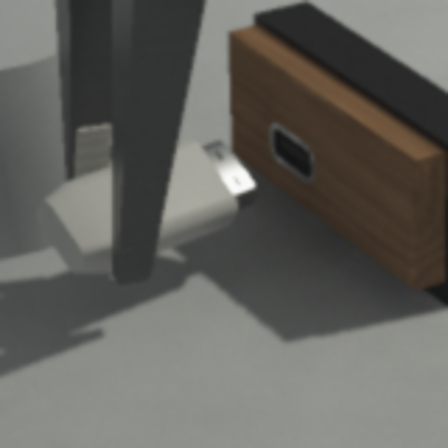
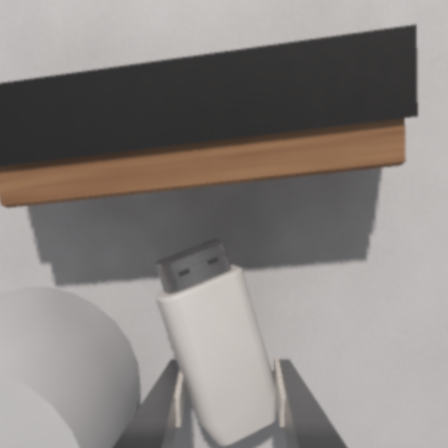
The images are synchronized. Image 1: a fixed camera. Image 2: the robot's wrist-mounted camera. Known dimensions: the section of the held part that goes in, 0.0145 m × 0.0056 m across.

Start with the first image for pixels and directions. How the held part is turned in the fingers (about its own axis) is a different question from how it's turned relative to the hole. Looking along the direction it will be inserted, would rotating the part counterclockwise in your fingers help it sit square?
Yes
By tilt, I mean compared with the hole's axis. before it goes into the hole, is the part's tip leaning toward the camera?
no
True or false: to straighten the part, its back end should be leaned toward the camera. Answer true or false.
false
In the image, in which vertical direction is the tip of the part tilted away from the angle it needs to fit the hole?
Up
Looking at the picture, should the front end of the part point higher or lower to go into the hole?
lower
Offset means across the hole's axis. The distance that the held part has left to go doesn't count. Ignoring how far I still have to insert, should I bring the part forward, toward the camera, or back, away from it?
I should bring it back.
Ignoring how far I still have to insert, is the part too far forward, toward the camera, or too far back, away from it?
It's too far forward.
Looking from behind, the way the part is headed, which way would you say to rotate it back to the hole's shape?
Counterclockwise.
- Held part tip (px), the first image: [235, 172]
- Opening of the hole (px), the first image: [292, 152]
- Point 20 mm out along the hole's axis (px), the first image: [203, 177]
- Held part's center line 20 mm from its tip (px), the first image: [152, 203]
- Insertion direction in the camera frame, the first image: [0.81, -0.26, 0.53]
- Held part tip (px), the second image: [188, 251]
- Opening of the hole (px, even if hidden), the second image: [162, 177]
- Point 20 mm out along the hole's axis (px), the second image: [178, 276]
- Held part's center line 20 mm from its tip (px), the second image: [217, 341]
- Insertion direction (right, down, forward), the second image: [-0.12, -0.92, -0.37]
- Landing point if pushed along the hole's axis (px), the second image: [177, 176]
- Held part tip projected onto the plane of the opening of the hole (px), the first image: [300, 154]
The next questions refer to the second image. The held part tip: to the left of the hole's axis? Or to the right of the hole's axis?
Right
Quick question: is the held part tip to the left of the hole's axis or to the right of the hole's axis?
Right
